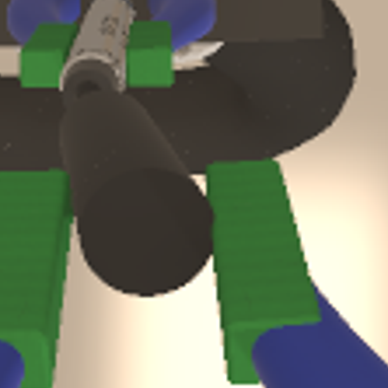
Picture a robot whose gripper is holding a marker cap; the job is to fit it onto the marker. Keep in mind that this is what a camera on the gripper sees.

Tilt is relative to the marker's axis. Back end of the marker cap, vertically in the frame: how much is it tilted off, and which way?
4°, up
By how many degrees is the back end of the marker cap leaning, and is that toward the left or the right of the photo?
7°, toward the right.
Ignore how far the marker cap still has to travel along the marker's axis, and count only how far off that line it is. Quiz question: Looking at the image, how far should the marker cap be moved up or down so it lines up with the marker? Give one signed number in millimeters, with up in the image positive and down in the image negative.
+3 mm
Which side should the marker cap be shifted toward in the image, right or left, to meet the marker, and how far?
Left, 3 mm
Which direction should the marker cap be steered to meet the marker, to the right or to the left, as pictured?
It should be steered to the left.
